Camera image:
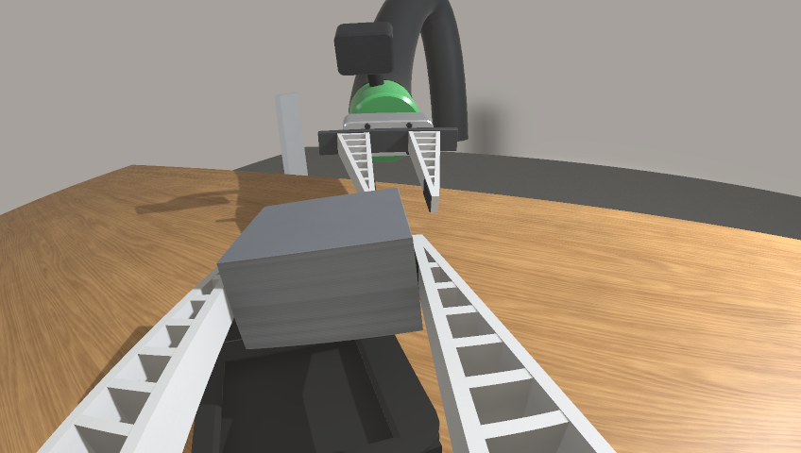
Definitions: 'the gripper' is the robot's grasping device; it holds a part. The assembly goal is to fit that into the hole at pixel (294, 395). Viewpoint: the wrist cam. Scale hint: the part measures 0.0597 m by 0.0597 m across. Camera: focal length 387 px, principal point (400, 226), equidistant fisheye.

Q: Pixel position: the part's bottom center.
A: (337, 297)
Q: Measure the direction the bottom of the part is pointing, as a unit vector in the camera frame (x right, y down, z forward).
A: [0.12, 0.93, 0.34]
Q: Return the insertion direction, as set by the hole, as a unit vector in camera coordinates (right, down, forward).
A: [0.06, 0.93, 0.37]
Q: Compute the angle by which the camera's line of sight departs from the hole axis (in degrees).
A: 46
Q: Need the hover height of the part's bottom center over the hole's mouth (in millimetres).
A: 28
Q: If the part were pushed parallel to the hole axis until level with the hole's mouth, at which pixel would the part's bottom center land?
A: (347, 351)
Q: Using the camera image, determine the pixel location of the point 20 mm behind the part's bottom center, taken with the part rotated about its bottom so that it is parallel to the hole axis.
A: (329, 251)
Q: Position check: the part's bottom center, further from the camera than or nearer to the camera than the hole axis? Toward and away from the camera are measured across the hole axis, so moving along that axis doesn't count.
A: Further
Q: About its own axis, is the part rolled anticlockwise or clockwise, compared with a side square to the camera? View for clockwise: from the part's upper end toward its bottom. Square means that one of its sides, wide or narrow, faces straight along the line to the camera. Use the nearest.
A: Clockwise
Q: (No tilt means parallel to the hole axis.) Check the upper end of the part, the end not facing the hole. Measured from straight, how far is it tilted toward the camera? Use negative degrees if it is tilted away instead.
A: -3°
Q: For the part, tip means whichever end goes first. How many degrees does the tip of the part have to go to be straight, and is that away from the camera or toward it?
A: 3°, away from the camera
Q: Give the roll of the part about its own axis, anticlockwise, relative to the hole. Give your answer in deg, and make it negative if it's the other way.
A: -13
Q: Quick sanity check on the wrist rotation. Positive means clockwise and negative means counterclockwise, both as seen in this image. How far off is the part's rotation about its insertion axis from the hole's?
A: 13°
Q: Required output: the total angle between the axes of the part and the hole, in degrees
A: 4
